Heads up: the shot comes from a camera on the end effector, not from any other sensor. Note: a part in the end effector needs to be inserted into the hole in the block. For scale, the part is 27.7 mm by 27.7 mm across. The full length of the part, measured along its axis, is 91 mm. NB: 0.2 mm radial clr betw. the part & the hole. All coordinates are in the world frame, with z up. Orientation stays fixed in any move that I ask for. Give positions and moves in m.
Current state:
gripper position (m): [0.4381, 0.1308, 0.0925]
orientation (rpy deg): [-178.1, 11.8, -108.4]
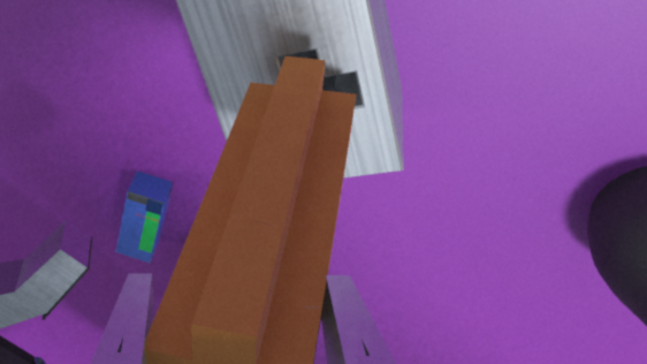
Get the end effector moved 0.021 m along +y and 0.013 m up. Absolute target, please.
[0.4381, 0.1518, 0.1055]
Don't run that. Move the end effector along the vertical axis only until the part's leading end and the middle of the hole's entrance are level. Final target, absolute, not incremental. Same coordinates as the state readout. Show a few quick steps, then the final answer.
Now at [0.4381, 0.1308, 0.0925]
Move by [0.0000, 0.0000, -0.0103]
x: 0.4381 + 0.0000 = 0.4381
y: 0.1308 + 0.0000 = 0.1308
z: 0.0925 - 0.0103 = 0.0822
=> [0.4381, 0.1308, 0.0822]
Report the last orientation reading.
[-178.1, 11.8, -108.4]
